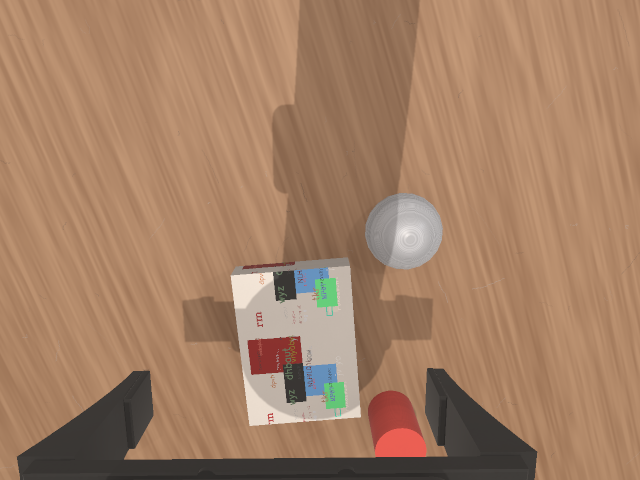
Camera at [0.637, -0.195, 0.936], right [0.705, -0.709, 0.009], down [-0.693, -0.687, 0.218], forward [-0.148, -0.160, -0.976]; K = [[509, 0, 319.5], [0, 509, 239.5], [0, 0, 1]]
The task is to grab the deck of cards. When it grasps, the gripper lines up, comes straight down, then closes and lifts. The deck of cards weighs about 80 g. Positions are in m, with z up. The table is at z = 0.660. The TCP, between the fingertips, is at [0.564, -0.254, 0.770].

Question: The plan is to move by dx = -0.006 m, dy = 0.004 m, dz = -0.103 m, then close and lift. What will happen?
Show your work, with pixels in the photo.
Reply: Open fingertips: [197, 300] and [373, 299]
Their height above the table: 0.007 m
Way in: clear.
The fingers overlap it by 0.011 m from their tips.
Width at the pads: 0.064 m
Once gripped, the pads press on it about 5° from head-on.
Weight: about 80 g
Center of mass: [298, 342], 0.024 m horizontally from the middle of where it's gripped
The pads can hold that.
Answer: It's held firmly, and lifts cleanly.
